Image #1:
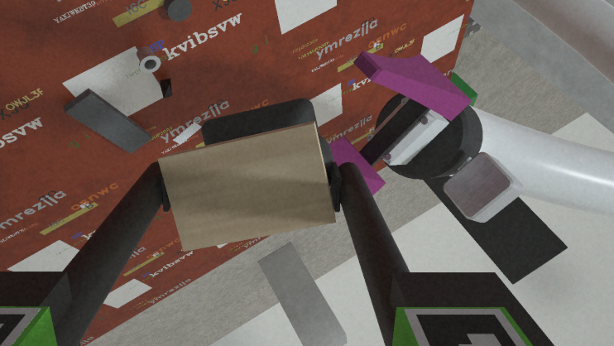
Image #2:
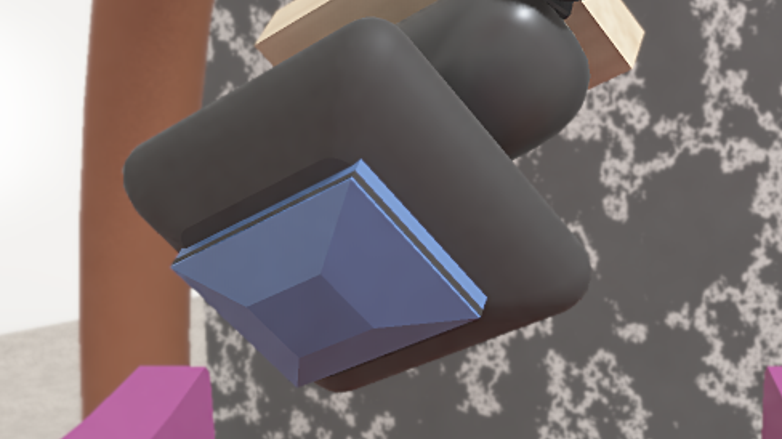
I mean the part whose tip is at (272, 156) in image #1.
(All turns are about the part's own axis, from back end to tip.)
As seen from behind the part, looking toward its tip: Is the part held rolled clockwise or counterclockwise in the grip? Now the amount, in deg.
counterclockwise, 14°
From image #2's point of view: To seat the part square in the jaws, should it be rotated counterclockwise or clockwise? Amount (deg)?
counterclockwise, 14°
